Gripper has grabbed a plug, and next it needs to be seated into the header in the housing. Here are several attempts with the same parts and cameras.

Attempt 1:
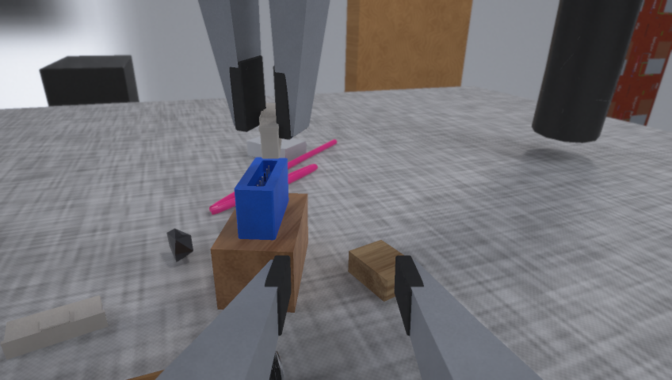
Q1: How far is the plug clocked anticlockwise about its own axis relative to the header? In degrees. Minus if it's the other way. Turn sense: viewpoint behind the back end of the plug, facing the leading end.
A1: 6
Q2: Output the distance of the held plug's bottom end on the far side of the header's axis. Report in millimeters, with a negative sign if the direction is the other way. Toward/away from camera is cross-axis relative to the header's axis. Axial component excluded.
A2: -1
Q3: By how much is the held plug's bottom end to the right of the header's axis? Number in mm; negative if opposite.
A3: 6
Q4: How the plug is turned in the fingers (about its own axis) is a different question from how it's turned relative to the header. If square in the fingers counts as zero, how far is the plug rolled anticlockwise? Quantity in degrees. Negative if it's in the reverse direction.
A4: 28
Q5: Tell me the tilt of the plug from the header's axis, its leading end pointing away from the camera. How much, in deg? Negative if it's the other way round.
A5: 5

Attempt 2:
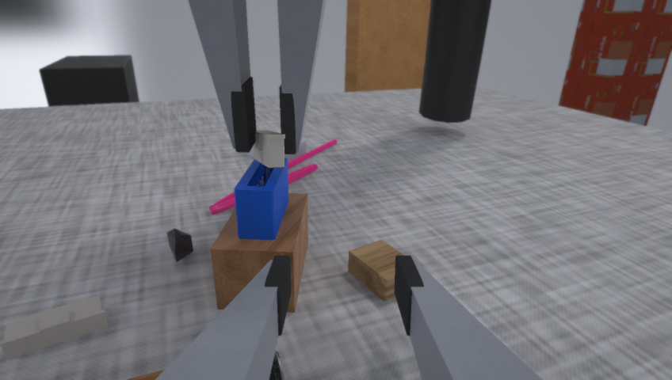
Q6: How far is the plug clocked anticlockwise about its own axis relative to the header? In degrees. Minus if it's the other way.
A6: 24
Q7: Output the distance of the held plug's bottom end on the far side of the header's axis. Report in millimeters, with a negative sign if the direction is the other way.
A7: 0
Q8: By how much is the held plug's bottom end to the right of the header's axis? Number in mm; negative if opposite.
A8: 3
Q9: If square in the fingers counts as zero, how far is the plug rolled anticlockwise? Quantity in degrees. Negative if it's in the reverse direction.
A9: 23
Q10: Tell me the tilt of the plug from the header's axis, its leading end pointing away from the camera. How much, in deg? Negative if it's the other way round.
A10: -12

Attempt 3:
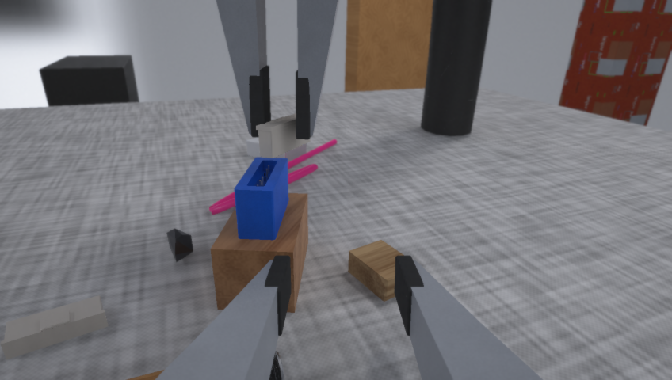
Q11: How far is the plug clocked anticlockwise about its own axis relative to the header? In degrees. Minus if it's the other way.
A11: -25
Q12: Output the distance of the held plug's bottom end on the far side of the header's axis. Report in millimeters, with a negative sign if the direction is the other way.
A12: 8
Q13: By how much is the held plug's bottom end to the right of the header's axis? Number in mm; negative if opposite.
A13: 13
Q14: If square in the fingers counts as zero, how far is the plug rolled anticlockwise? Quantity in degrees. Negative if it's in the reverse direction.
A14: -25
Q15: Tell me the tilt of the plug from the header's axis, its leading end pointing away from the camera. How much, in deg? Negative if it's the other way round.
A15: -2

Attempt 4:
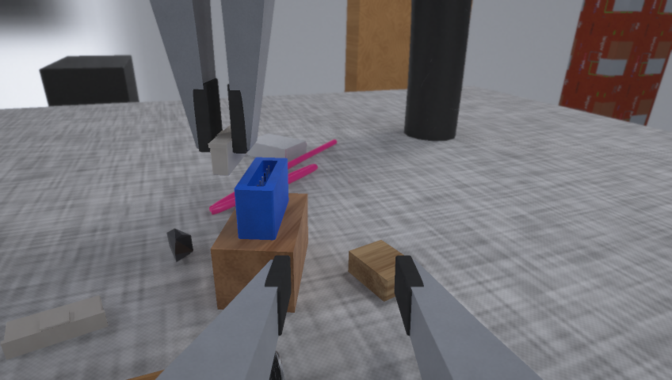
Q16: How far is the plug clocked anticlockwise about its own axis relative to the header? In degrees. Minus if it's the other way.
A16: 0
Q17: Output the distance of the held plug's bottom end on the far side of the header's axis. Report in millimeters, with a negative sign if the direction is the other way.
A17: 5
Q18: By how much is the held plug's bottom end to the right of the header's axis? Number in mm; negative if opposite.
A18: -16
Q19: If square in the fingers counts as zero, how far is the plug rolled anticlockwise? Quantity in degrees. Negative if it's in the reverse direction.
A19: 0
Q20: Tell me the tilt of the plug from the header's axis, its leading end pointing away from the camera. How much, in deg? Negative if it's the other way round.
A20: 0

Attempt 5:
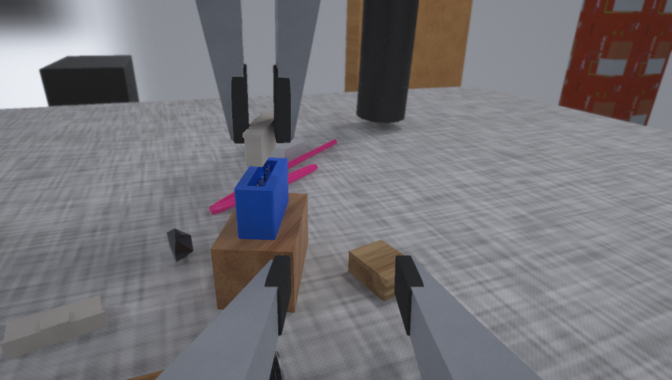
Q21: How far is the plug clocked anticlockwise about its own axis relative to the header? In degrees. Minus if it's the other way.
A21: -3
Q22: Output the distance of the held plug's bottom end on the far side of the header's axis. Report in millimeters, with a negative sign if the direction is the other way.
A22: -5
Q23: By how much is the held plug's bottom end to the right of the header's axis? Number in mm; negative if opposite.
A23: 1
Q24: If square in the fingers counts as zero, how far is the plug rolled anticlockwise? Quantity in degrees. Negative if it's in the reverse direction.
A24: -16
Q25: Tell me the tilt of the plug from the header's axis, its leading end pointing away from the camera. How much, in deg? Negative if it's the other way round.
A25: 3

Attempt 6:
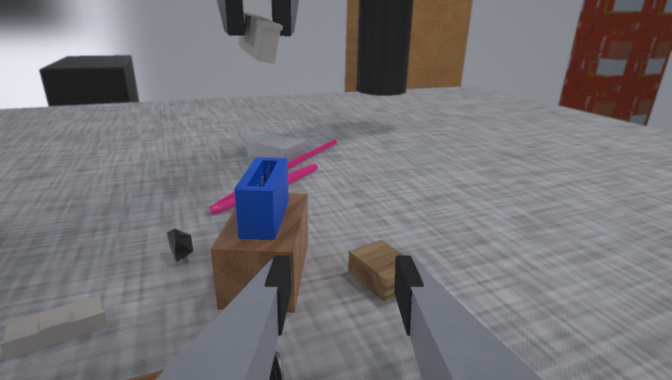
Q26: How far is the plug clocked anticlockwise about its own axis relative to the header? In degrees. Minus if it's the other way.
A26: 27
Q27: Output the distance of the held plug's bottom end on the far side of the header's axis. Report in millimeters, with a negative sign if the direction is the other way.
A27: -3
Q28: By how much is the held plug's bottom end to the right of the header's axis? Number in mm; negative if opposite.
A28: -1
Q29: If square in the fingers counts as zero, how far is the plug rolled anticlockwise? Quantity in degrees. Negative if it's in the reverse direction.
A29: 13
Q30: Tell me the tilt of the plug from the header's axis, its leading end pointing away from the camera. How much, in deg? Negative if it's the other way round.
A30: 3

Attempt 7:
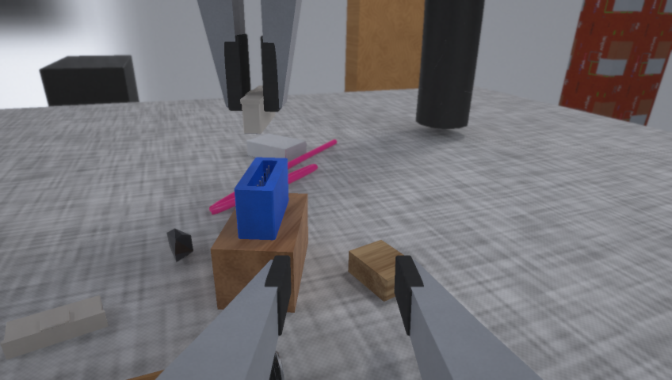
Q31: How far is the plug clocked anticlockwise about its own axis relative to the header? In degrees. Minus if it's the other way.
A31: 0
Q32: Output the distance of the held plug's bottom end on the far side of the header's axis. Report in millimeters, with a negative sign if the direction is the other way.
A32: 0
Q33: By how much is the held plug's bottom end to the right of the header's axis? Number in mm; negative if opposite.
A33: 0
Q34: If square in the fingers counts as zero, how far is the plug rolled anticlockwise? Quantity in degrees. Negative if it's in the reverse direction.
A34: 0
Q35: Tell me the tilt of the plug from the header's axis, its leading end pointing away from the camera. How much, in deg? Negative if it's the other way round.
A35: 0

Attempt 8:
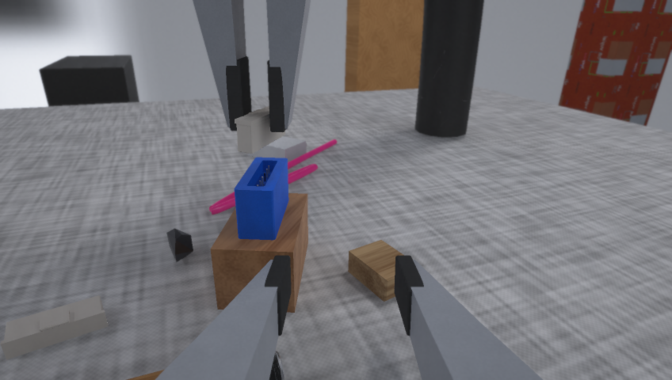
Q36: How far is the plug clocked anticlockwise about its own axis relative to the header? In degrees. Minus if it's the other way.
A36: -16
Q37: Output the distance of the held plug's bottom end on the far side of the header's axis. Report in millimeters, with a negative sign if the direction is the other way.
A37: 3
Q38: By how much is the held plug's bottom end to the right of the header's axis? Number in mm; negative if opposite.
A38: 1
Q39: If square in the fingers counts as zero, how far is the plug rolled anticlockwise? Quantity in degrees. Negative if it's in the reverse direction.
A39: -16
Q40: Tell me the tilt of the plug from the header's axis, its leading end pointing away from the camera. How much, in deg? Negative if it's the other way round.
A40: 0
